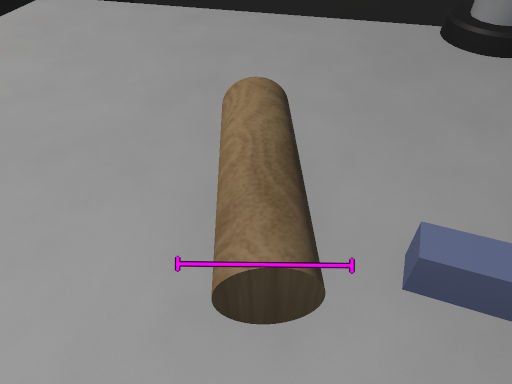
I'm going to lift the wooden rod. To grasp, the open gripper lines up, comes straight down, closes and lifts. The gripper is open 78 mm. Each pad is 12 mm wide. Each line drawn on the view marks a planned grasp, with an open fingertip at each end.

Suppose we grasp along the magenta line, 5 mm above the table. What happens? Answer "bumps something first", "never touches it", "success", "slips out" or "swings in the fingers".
success
